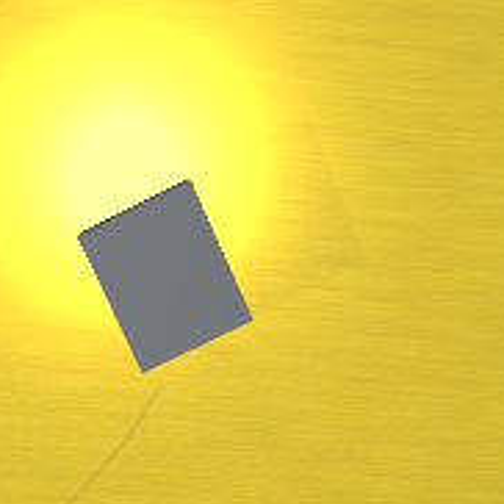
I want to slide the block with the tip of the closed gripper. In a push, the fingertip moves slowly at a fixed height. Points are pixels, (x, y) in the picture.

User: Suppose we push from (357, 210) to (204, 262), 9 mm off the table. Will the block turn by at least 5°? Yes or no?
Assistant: No
